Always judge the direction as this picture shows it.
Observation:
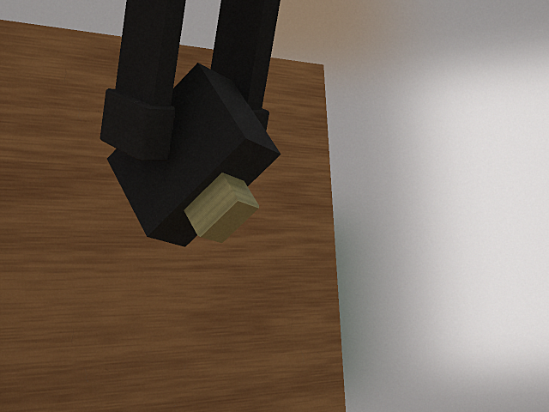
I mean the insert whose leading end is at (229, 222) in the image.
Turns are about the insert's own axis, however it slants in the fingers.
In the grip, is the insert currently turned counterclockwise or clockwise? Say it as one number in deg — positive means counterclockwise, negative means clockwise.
-20
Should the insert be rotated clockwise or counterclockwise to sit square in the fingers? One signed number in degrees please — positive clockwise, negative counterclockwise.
-20
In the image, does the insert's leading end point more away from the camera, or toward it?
Toward
